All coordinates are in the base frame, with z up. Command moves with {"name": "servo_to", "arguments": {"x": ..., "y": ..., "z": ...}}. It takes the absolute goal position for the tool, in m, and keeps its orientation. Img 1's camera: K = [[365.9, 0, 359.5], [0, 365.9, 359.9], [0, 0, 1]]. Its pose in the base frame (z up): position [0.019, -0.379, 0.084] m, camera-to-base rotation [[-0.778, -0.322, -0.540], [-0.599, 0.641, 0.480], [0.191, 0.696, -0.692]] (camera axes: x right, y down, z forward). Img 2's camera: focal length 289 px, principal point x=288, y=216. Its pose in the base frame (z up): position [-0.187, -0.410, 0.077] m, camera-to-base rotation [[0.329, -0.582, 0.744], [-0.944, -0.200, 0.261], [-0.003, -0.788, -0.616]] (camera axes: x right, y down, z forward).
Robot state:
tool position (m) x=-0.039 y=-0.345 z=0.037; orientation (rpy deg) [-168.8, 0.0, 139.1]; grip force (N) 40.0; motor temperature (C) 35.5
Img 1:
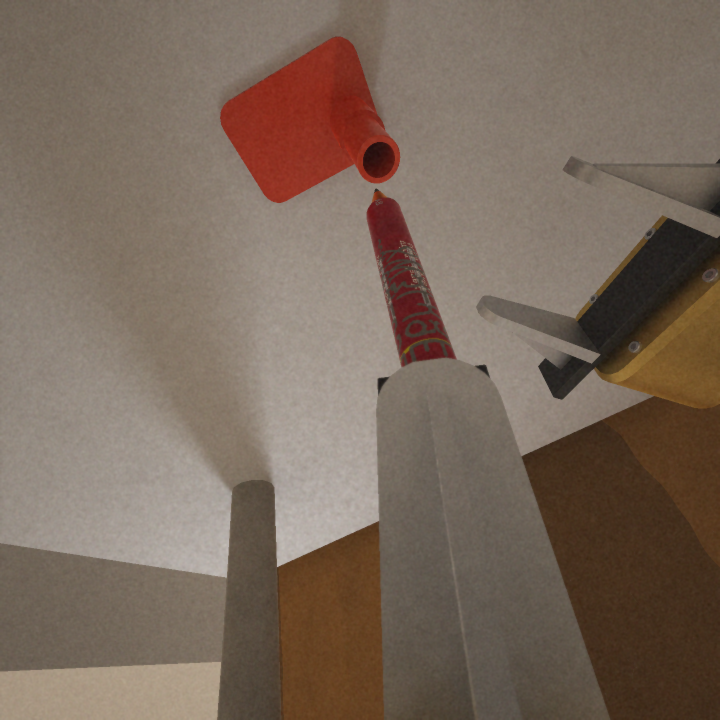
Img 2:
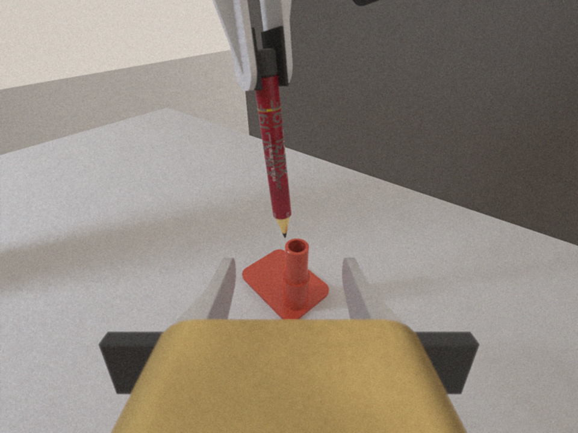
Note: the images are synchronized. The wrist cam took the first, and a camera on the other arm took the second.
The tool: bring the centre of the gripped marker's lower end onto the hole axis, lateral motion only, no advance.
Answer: {"name": "servo_to", "arguments": {"x": -0.036, "y": -0.353, "z": 0.037}}
